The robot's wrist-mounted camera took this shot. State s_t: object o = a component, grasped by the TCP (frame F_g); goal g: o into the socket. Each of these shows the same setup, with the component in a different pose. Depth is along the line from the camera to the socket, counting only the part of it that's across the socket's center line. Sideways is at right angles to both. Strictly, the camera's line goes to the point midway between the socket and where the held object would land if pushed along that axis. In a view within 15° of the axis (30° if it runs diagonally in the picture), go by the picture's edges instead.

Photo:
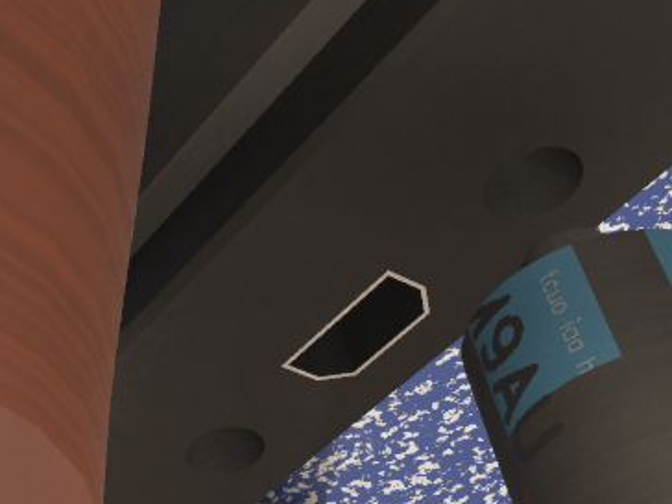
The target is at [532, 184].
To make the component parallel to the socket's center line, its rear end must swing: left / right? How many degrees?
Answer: 0°
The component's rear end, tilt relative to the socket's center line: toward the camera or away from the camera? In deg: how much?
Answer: 0°
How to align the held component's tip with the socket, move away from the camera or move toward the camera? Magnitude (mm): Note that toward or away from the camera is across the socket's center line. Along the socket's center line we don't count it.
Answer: 0 mm
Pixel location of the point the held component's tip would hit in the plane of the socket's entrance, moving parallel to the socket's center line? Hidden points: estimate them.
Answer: [532, 184]

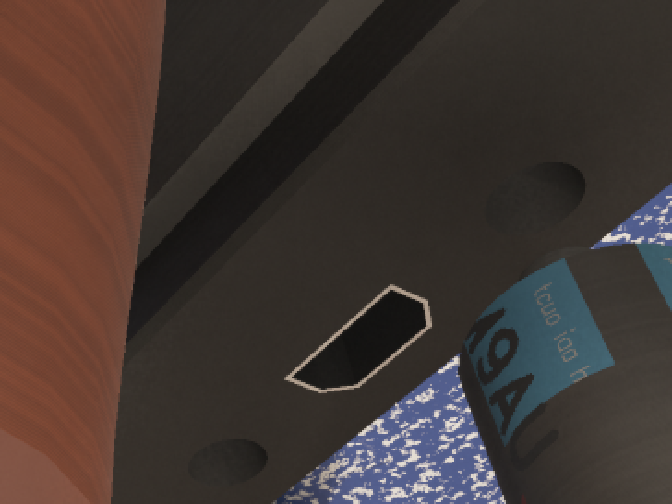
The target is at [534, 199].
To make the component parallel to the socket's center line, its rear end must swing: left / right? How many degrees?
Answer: Left, 1°
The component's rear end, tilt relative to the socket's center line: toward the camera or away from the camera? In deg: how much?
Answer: Toward, 2°
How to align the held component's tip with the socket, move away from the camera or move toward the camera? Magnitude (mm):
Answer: Toward, 1 mm
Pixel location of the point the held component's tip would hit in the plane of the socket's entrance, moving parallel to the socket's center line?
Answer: [530, 210]

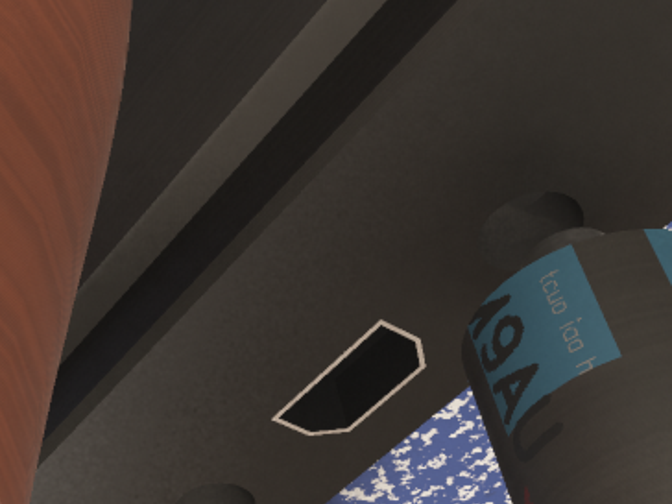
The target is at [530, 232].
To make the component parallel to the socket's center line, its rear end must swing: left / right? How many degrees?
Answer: 0°
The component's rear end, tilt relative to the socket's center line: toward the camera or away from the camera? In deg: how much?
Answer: Away, 4°
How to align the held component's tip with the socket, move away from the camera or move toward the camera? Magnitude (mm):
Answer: Toward, 4 mm
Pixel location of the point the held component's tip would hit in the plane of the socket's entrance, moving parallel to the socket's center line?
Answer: [558, 243]

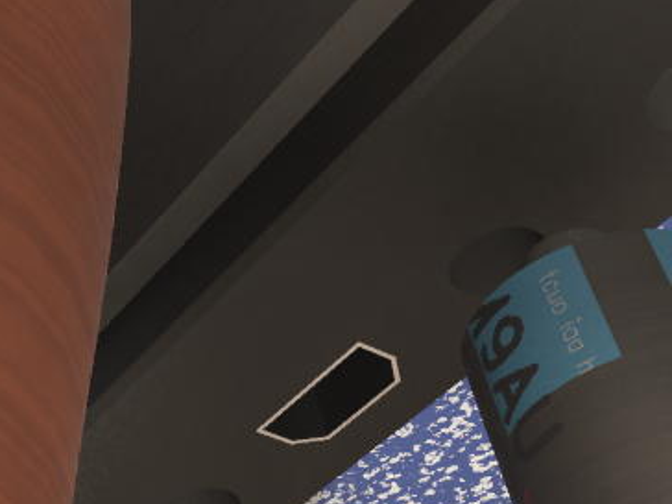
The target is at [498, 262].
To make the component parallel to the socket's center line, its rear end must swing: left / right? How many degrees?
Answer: 0°
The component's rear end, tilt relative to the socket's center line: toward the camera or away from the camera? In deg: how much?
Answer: 0°
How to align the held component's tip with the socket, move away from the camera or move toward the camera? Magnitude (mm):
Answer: Away, 5 mm
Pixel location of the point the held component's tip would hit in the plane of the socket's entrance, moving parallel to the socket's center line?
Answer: [544, 213]

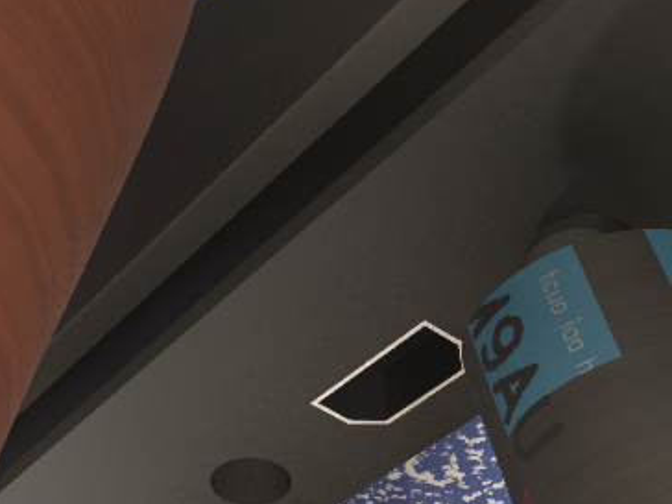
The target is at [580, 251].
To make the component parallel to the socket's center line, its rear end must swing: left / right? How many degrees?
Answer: Left, 10°
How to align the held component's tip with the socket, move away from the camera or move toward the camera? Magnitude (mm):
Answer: Away, 1 mm
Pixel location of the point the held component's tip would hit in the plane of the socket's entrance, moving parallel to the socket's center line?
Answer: [563, 249]

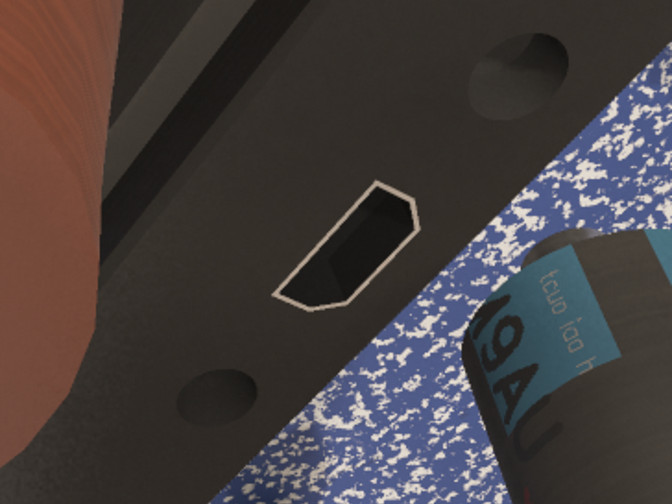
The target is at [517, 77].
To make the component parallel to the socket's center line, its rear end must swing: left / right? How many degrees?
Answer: Right, 5°
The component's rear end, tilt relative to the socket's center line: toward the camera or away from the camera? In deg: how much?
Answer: Away, 3°
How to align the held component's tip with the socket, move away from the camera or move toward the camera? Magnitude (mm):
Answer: Toward, 10 mm
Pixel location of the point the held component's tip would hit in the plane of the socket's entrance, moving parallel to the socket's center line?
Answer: [505, 159]

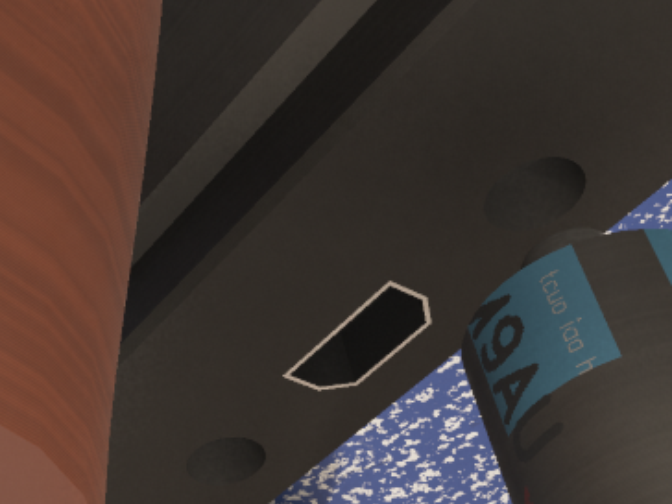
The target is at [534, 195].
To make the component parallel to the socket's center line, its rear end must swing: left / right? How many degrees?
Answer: 0°
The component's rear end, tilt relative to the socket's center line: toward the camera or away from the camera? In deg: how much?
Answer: 0°
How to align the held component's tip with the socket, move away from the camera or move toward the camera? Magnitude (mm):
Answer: 0 mm
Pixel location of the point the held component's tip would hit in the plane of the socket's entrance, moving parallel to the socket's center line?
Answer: [536, 193]

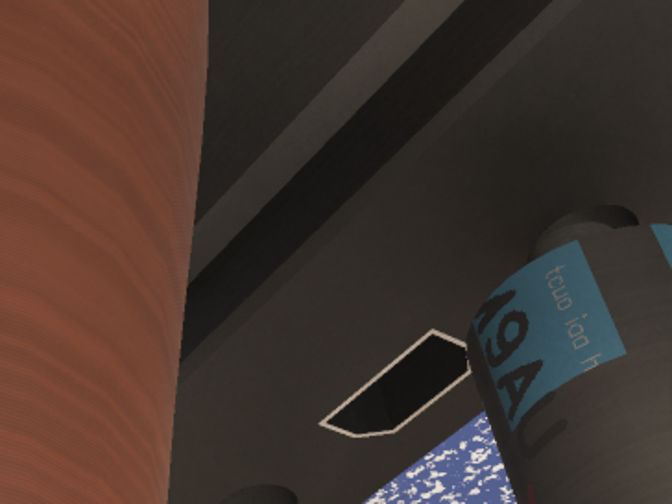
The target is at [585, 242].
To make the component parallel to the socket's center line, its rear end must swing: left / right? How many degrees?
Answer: Right, 1°
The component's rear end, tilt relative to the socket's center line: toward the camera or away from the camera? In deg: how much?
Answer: Away, 1°
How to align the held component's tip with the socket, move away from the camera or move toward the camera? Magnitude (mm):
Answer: Away, 1 mm
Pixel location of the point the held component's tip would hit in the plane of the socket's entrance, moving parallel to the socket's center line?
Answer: [566, 243]
